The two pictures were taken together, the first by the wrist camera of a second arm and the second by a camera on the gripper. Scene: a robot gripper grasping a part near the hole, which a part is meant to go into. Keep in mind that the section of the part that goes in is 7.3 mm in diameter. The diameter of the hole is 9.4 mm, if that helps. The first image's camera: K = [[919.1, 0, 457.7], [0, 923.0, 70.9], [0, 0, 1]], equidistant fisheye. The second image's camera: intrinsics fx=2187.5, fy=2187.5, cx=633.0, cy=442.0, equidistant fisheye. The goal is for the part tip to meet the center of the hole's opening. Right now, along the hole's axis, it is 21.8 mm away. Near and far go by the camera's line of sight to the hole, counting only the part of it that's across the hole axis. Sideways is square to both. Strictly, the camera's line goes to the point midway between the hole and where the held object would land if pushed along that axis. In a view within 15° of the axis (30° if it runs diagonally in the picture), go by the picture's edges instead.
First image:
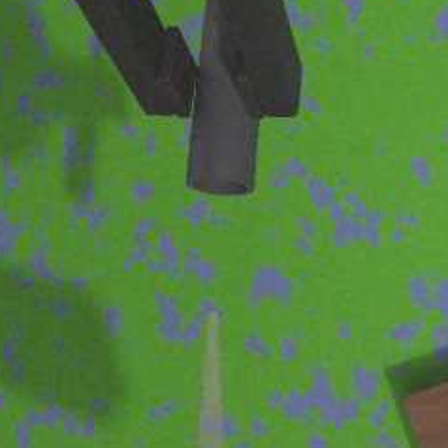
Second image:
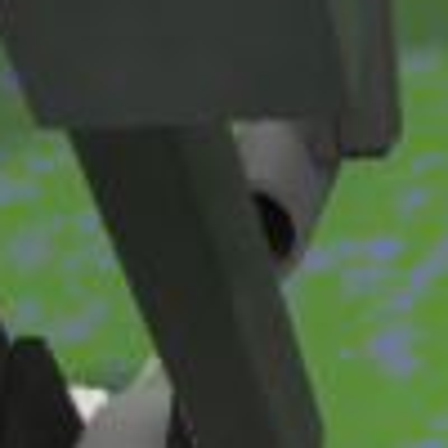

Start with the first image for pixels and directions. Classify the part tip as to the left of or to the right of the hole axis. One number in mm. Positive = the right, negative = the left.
+0.4
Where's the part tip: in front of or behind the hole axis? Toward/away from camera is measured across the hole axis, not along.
In front
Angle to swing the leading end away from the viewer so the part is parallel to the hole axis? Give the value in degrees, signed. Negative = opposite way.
-1
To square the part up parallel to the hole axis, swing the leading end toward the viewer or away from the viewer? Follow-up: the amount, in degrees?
Toward, 1°
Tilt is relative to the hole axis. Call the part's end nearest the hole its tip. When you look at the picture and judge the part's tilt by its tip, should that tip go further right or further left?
The tip should go further right.
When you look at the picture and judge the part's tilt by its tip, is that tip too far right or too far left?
The tip is too far left.
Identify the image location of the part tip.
(213, 311)
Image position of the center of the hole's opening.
(220, 186)
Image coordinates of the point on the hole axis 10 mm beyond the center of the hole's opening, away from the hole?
(215, 243)
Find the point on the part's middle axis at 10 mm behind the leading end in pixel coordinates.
(212, 372)
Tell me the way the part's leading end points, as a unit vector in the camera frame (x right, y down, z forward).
[-0.03, -0.91, 0.40]
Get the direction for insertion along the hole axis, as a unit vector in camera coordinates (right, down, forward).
[0.00, -0.92, 0.39]
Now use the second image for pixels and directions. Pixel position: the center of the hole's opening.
(248, 233)
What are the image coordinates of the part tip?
(216, 285)
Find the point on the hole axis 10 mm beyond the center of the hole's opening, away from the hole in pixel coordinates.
(230, 268)
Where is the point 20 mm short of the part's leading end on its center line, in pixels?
(180, 369)
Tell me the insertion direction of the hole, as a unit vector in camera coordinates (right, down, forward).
[0.00, -0.42, 0.91]
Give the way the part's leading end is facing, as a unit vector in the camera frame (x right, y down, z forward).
[-0.03, -0.40, 0.92]
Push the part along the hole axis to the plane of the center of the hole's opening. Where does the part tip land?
(256, 207)
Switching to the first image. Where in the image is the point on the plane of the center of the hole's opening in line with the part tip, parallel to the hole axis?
(222, 182)
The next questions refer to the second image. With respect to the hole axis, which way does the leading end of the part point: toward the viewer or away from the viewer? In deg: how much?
Away, 2°
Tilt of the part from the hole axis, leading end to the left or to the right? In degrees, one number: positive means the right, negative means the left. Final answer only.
-1
